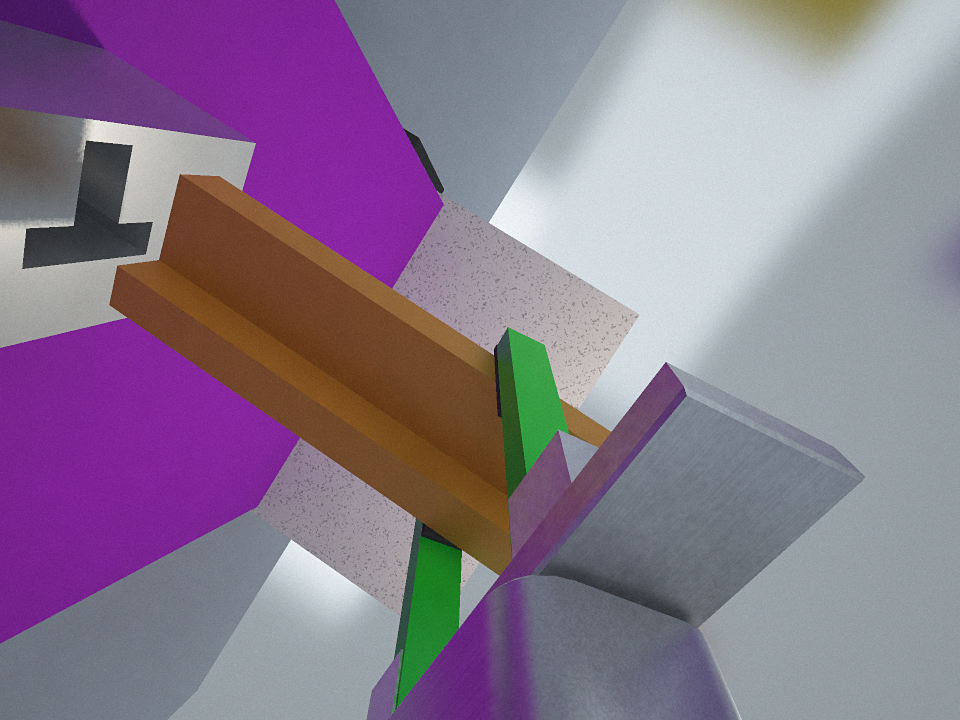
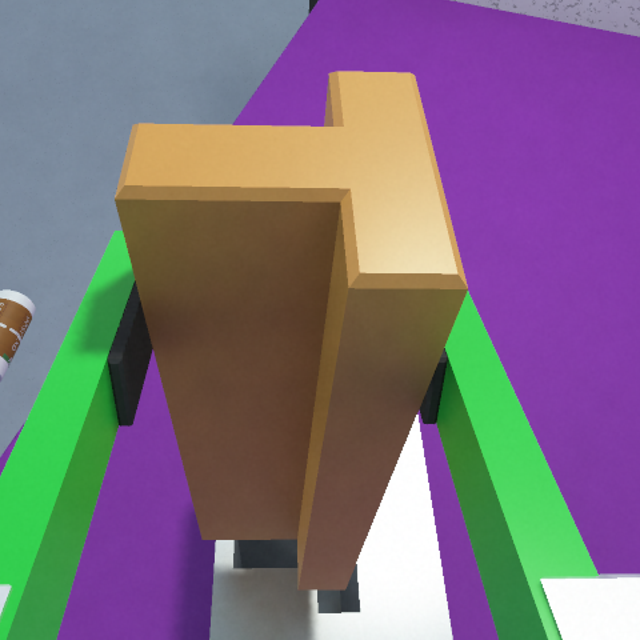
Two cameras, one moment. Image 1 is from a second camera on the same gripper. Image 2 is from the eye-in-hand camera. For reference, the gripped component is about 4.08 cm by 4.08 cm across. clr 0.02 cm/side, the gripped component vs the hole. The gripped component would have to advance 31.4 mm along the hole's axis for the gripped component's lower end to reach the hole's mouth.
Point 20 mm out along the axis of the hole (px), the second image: (296, 525)
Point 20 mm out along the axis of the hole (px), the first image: (149, 237)
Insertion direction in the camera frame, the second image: [-0.02, 0.66, 0.75]
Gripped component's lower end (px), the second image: (272, 515)
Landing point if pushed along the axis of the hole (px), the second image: (273, 545)
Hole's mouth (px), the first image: (100, 205)
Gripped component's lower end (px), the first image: (181, 235)

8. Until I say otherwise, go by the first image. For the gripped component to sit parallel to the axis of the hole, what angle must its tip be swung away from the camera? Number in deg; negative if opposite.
0

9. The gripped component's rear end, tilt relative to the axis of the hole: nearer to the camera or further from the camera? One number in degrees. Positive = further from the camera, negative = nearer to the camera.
0
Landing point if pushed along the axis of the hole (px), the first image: (102, 183)
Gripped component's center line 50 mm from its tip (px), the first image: (312, 322)

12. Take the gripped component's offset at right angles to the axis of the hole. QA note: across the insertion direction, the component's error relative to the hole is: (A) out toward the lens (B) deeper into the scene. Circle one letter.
A

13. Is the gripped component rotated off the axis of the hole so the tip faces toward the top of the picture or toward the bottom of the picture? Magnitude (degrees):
Up, 1 degree
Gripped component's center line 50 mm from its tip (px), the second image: (274, 447)
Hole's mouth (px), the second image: (294, 543)
